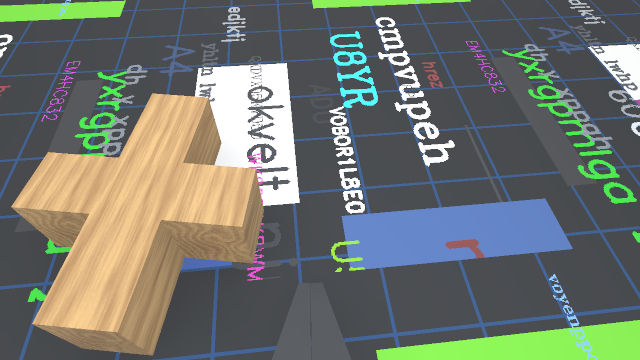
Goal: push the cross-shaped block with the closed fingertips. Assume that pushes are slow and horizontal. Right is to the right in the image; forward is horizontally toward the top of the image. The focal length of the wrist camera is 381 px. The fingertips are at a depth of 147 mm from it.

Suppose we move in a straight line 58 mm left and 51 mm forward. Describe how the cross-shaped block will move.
It slides, and turns counterclockwise by about 30° (seen from above).
